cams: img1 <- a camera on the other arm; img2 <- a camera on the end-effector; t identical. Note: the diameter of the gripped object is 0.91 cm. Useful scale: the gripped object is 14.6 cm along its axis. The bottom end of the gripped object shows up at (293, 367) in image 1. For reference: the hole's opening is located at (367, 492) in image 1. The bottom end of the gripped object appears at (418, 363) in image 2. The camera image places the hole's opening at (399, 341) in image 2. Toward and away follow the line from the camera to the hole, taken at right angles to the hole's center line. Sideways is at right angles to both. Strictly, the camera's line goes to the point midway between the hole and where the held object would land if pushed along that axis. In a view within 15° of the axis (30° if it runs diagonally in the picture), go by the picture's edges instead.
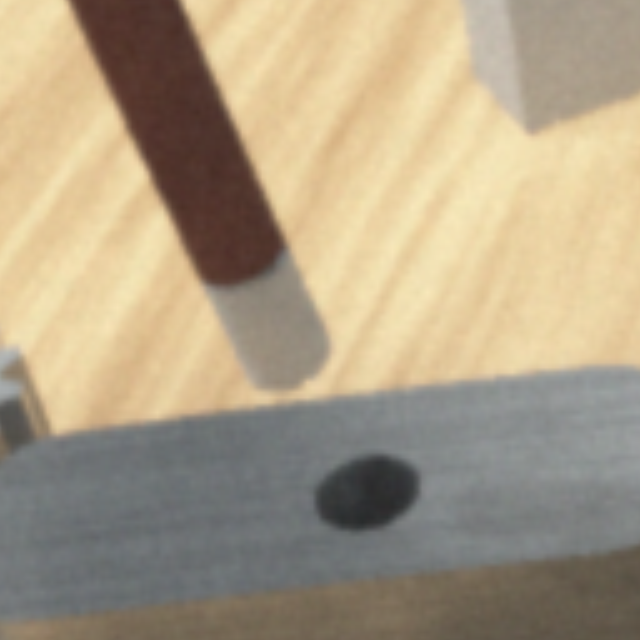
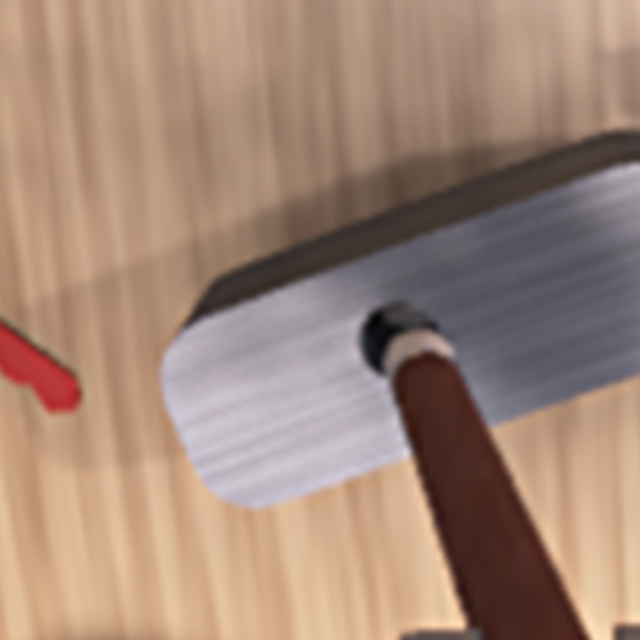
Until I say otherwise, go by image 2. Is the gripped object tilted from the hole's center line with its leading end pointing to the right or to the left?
left
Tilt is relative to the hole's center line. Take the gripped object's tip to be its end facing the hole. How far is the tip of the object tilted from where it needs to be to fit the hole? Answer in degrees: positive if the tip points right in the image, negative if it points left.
-7°
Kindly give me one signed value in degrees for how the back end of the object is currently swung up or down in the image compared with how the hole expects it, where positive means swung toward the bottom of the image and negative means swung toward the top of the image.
-4°
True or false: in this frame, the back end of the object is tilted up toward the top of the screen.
True
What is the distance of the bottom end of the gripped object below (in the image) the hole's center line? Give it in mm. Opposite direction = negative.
-2
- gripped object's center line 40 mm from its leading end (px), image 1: (141, 38)
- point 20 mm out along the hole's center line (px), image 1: (328, 345)
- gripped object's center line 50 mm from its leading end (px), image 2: (454, 453)
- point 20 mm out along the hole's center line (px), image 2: (390, 379)
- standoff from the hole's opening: 18 mm
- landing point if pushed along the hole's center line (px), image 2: (424, 328)
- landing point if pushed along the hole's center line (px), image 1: (330, 499)
